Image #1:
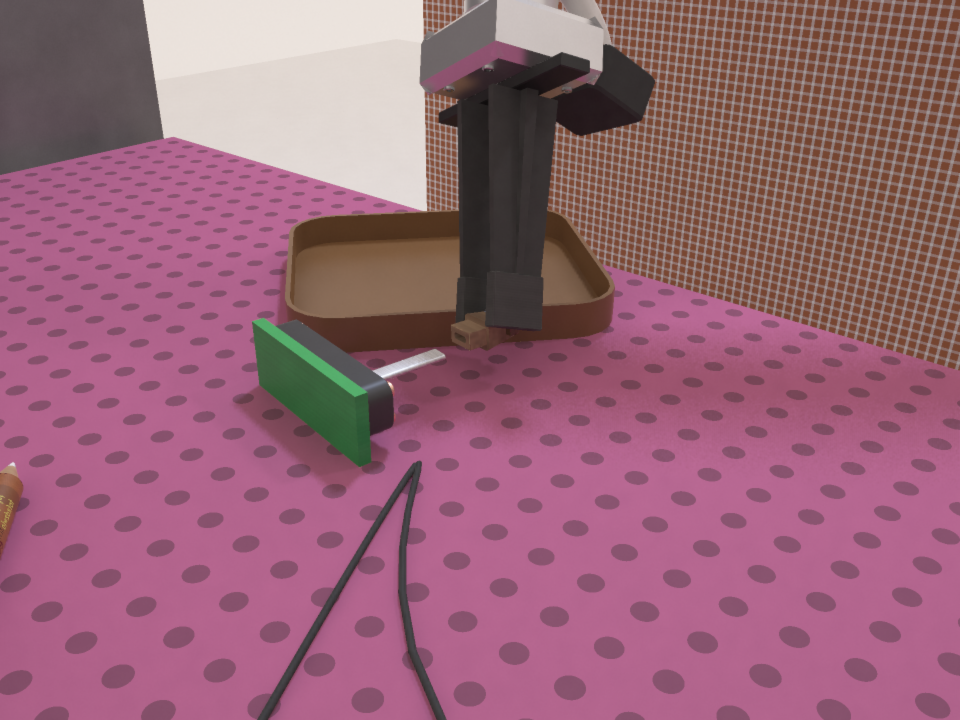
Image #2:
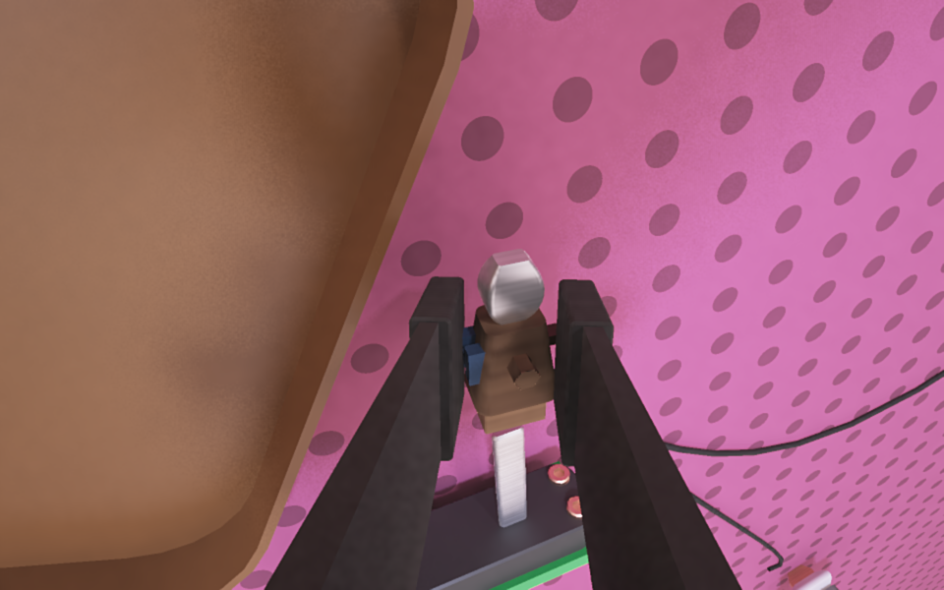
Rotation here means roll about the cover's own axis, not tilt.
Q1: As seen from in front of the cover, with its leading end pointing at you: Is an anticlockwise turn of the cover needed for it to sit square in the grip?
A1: Yes
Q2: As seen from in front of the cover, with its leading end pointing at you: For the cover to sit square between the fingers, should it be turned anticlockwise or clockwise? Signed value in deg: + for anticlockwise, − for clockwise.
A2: 20
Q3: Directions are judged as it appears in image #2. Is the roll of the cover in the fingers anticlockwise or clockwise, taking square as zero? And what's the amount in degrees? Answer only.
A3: Anticlockwise, 20°
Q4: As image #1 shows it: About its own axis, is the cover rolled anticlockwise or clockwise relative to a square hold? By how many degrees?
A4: Clockwise, 20°
